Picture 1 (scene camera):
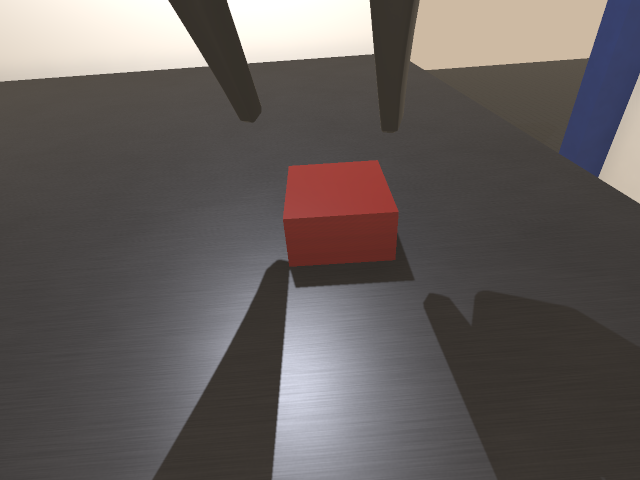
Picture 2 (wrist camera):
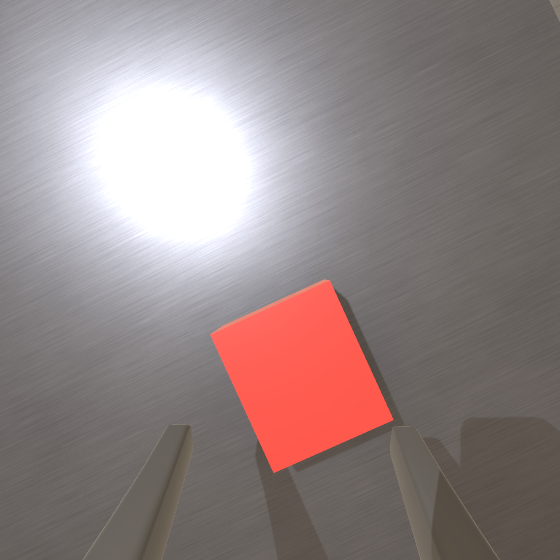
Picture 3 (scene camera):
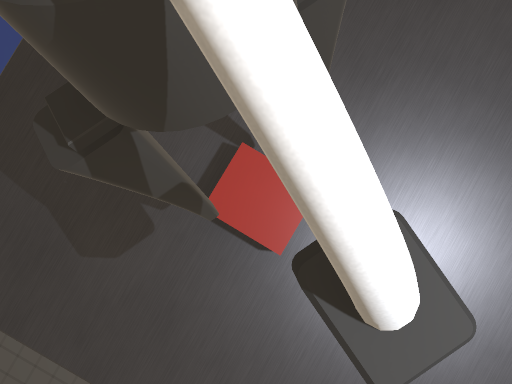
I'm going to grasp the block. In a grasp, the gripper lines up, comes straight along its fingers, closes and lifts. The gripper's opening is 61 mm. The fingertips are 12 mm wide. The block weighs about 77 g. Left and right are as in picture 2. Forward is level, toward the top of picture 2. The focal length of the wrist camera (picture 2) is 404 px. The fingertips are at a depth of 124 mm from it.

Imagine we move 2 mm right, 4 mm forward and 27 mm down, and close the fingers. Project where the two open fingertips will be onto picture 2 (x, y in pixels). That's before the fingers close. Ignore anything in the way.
[215, 395] and [378, 397]

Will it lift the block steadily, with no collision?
No

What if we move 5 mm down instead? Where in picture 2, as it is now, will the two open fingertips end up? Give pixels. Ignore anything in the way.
[195, 430] and [386, 432]

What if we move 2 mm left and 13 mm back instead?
[184, 479] and [382, 481]

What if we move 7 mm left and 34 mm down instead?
[194, 401] and [349, 402]

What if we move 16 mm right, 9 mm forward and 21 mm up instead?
[232, 435] and [474, 438]

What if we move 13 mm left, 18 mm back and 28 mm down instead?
[176, 453] and [338, 455]

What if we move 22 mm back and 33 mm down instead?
[213, 458] and [369, 460]
